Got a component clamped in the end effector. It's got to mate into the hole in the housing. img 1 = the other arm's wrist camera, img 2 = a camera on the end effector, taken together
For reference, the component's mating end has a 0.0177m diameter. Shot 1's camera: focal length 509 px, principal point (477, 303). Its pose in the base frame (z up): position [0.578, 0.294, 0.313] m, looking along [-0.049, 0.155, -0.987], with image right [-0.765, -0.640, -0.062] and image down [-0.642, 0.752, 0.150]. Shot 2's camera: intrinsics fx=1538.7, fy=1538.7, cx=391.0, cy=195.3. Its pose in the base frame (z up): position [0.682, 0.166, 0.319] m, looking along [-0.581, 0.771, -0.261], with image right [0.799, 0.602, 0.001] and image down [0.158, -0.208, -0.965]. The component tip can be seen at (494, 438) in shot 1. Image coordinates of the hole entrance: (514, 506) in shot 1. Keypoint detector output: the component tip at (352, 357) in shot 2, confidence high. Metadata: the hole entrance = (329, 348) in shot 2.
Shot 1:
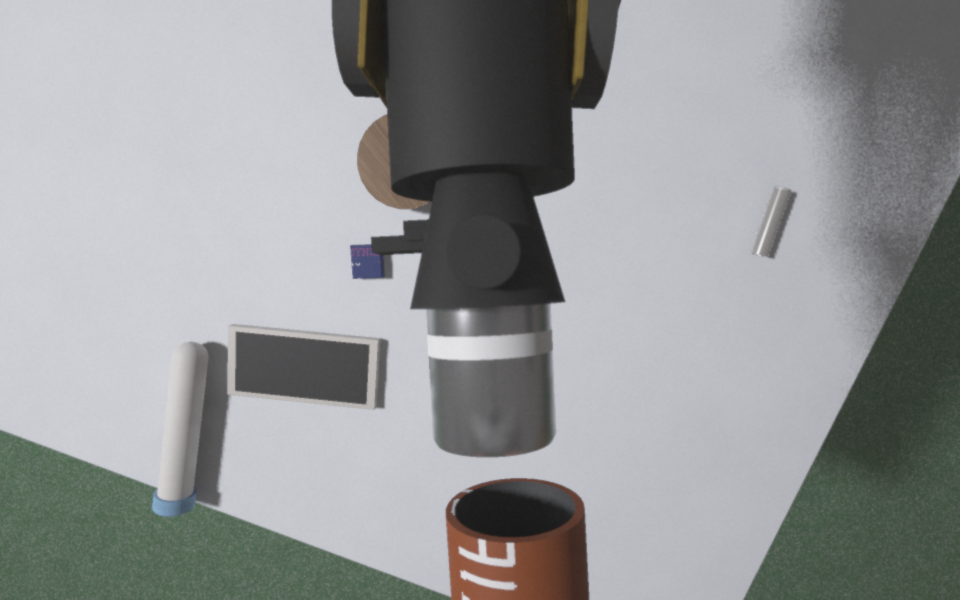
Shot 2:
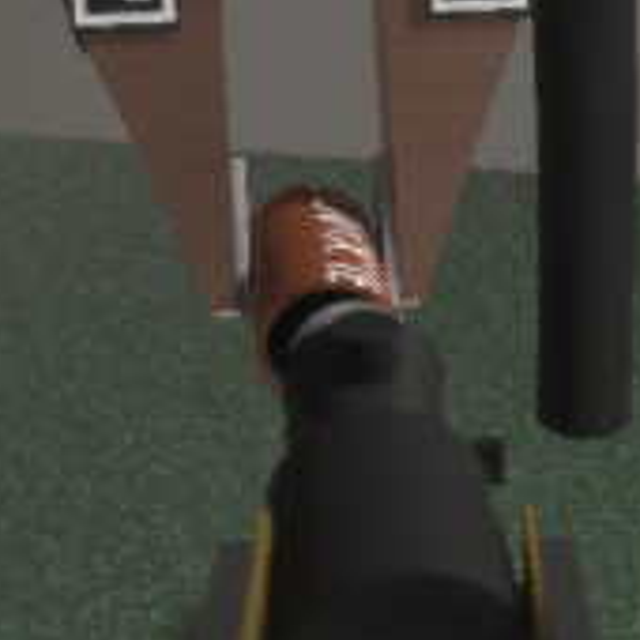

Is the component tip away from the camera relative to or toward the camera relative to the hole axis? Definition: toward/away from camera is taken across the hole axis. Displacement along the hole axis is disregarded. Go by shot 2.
Toward
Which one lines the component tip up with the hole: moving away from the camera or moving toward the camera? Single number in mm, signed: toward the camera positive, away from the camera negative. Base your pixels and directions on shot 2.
-4
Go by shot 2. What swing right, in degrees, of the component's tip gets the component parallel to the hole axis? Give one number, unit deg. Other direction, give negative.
-1
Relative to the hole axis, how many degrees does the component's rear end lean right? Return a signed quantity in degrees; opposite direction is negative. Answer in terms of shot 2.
-1
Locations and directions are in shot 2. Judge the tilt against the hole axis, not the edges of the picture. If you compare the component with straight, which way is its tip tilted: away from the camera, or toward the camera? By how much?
Toward the camera, 2 degrees
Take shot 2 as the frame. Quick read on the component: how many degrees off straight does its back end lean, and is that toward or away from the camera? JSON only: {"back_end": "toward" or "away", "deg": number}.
{"back_end": "away", "deg": 2}
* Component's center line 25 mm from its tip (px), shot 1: (486, 264)
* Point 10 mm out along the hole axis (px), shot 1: (510, 442)
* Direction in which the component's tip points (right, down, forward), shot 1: [0.05, 1.00, 0.02]
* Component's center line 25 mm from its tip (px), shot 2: (369, 455)
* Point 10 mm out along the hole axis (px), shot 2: (335, 380)
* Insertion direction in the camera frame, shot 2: [-0.12, -0.34, 0.93]
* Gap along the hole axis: 12 mm
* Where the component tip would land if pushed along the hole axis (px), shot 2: (344, 320)
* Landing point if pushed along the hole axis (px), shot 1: (499, 520)
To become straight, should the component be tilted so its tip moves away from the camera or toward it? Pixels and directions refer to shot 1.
It should be tilted so its tip moves away from the camera.
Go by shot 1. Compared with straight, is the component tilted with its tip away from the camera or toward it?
It's tilted with its tip toward the camera.
